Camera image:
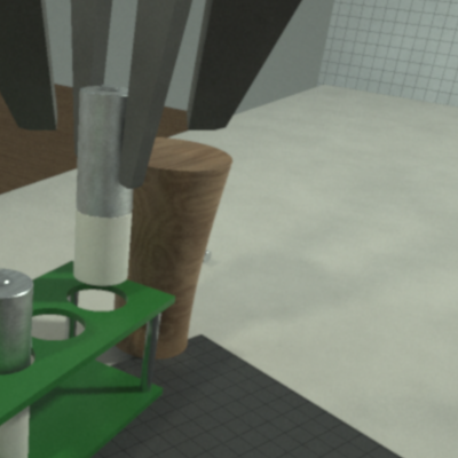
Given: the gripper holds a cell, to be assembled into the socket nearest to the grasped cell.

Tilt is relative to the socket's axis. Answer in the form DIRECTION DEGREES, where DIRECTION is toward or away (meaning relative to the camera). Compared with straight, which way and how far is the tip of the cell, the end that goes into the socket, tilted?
toward 2
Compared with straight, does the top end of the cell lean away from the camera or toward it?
away
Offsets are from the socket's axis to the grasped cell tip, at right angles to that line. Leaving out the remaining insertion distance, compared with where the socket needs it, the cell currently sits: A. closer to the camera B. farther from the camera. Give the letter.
B
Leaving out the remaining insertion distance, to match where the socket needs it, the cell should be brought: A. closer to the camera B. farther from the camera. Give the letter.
A
